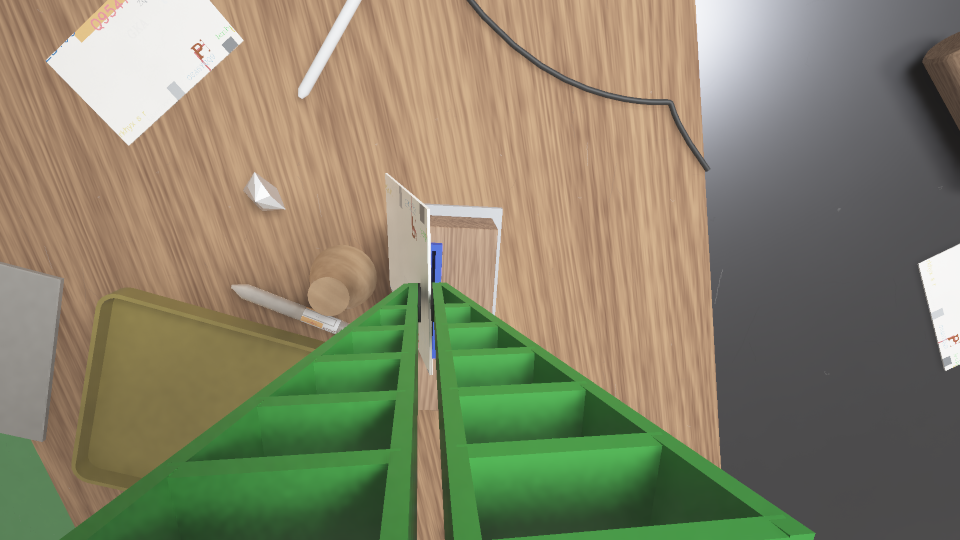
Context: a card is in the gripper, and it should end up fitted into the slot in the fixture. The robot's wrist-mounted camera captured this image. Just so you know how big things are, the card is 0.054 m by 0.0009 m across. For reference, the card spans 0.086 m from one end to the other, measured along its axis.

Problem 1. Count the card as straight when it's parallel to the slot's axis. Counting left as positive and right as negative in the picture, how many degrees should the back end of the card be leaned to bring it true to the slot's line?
15°
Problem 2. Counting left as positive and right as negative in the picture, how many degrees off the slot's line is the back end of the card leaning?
-15°
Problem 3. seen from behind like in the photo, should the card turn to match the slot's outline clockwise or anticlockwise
clockwise
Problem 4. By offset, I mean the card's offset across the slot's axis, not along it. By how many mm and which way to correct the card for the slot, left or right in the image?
30.0 mm right
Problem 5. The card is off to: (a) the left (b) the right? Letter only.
a
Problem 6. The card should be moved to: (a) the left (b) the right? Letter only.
b
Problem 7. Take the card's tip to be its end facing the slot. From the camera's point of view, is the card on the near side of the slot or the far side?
The near side.
